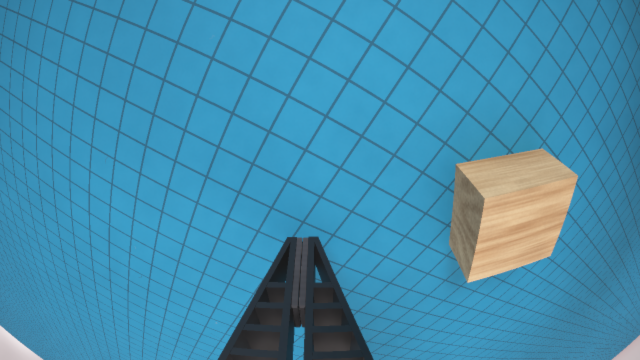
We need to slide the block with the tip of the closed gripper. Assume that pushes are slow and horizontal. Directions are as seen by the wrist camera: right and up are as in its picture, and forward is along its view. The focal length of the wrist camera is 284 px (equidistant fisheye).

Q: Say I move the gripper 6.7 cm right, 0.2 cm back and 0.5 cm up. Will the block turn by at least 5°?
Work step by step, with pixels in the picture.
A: The push goes from (303, 248) to (484, 230).
In the picture, it goes mostly right.
The center of mass is at (510, 214). Projected to the push's height, it's at (506, 209).
The push's line passes below the center of mass.
Pushing right, below the center of mass, turns it counterclockwise.
Answer: Yes.

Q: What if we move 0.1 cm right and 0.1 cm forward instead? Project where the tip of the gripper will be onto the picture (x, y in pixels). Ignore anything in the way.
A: (307, 248)

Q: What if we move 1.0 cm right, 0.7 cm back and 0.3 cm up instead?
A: (333, 244)

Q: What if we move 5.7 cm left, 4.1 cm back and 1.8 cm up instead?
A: (80, 201)
